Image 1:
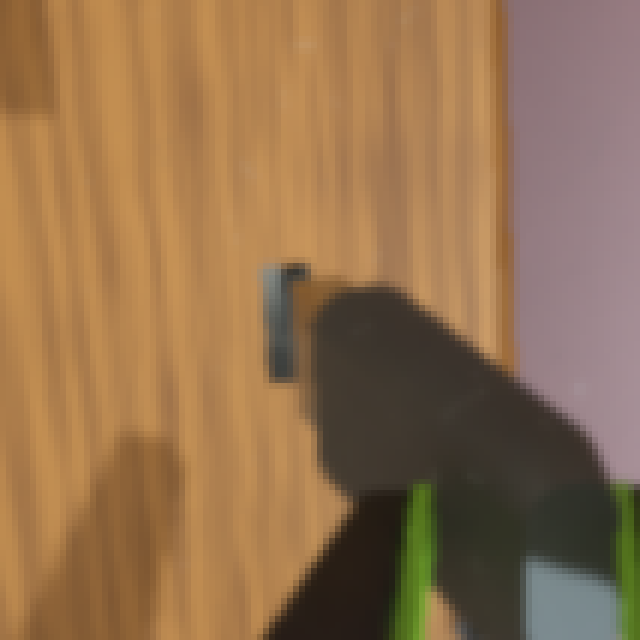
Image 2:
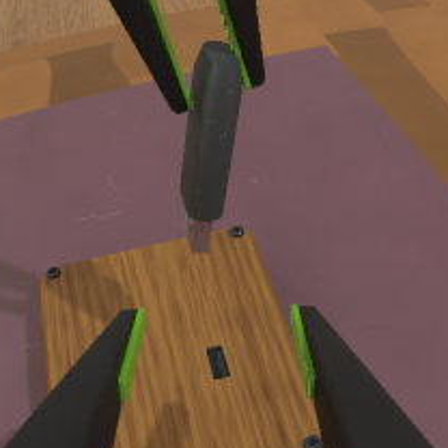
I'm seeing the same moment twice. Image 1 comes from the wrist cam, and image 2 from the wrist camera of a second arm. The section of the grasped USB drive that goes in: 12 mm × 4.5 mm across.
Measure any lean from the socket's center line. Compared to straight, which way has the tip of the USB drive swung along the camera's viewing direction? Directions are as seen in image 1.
Toward the camera
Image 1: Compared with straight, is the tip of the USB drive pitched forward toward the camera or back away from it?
The tip is pitched forward toward the camera.
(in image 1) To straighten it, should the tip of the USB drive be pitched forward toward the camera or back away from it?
The tip should be pitched back away from the camera.
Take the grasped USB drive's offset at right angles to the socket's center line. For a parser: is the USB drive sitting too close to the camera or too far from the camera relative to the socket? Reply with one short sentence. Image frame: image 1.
It is too close to the camera.
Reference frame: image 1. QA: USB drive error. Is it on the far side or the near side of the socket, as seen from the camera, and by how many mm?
Near side, 9.5 mm
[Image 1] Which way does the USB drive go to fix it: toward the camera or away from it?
Away from the camera, 9.5 mm.
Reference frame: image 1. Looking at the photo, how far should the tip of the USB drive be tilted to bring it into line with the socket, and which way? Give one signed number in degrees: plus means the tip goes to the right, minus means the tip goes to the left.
13°
